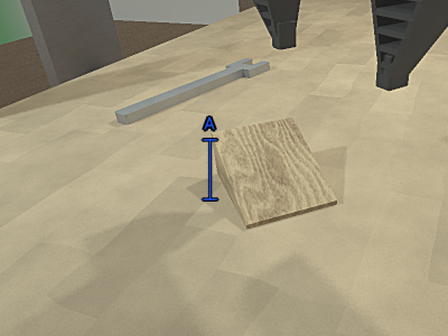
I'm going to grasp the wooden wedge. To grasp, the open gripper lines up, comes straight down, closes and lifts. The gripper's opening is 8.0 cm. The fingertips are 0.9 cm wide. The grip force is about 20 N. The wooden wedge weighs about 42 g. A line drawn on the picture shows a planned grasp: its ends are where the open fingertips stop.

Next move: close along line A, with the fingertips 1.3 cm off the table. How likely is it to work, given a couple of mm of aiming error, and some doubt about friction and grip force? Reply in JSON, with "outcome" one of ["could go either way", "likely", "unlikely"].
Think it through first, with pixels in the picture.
Open fingertips: (210, 139) and (210, 199)
Way in: clear.
The fingers overlap it by 1.8 cm from their tips.
They only catch its edge, so the first finger pushes it aside.
Answer: {"outcome": "unlikely"}
